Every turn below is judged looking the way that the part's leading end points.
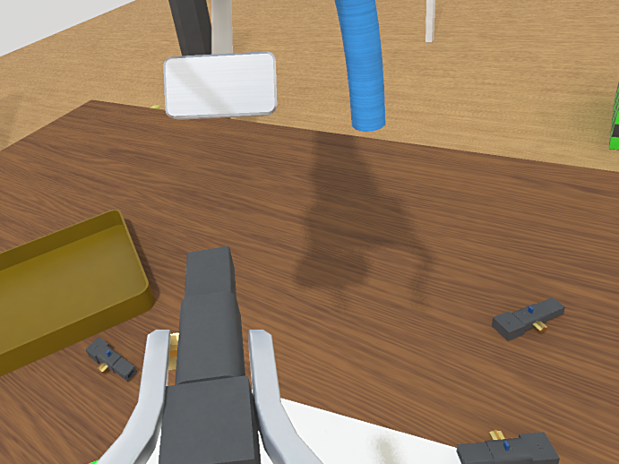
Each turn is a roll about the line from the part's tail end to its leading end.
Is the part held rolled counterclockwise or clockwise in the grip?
Counterclockwise

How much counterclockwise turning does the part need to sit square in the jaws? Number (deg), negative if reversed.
-11.7
